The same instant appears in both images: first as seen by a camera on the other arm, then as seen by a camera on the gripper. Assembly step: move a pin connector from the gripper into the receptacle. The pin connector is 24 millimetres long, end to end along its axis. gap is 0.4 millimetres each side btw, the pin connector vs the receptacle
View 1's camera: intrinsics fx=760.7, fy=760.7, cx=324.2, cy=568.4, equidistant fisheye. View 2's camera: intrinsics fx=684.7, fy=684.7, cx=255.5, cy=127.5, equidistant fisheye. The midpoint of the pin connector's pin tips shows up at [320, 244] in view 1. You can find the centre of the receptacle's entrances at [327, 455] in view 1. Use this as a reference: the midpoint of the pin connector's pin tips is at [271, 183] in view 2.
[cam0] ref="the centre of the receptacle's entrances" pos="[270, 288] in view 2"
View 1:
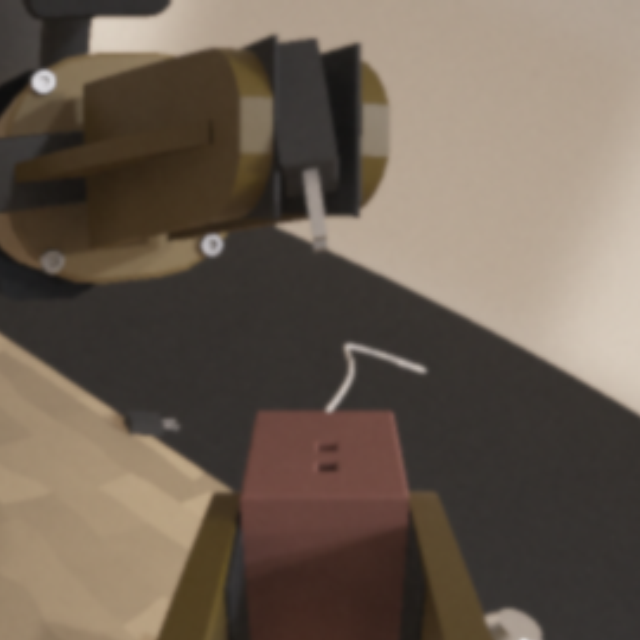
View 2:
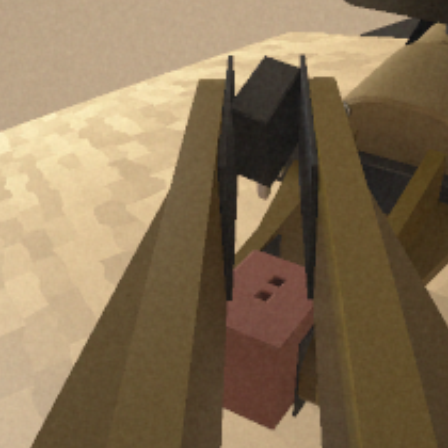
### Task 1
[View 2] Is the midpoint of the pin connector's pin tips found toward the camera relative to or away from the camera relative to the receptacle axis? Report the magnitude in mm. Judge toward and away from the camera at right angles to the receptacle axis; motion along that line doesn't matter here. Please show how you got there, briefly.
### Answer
View 2: leading end at [271, 183], receptacle at [270, 288]
View 1: leading end at [320, 244], receptacle at [327, 455]
Let g be the gap along the axis, d the offset away from view 2's camera, and s the offset to the right in view 2
s ≈ -1.0 mm
In view 2 it looks 17.1 mm out along the axis: 0.78 g + 0.63 d = 17.1
In view 1 it looks 23.8 mm out along the axis: 0.89 g - 0.4 d - 0.2 s = 23.8
Solving: g = 24.9 mm, d = -3.7 mm
Answer: toward, 3.7 mm
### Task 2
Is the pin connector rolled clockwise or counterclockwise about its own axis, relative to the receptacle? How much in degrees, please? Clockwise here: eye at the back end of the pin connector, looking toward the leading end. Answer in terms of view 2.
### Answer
counterclockwise, 1°
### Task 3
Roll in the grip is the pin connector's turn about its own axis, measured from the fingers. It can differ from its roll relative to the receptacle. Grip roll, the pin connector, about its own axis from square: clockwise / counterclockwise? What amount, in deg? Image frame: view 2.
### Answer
clockwise, 28°
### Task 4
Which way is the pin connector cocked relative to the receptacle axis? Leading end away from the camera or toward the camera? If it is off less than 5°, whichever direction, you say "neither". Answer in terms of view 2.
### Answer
away
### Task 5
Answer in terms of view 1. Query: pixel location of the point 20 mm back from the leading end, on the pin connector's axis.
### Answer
[296, 87]
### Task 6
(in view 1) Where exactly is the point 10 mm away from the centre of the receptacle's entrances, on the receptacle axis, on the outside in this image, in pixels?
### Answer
[327, 377]
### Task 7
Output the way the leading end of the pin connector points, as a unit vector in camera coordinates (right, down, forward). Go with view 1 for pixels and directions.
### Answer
[0.14, 0.98, 0.17]
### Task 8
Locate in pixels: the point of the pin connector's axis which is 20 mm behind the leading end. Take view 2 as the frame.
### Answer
[266, 104]
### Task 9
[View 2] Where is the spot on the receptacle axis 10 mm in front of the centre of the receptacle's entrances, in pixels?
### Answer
[273, 244]
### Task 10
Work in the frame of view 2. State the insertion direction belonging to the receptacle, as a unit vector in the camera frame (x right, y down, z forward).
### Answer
[-0.04, 0.90, 0.43]
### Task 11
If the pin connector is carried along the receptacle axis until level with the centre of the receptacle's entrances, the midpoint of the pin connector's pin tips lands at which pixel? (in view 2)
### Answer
[264, 299]
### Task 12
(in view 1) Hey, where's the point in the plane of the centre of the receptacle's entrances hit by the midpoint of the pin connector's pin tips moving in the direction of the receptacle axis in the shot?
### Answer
[321, 442]
